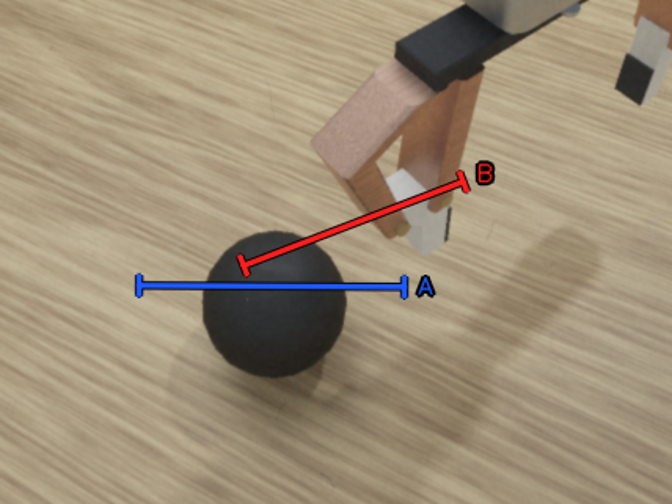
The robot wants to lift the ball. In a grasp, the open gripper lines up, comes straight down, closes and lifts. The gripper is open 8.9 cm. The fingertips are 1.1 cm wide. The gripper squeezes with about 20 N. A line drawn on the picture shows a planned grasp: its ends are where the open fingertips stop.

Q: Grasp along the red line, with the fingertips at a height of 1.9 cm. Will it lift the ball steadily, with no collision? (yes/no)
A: no
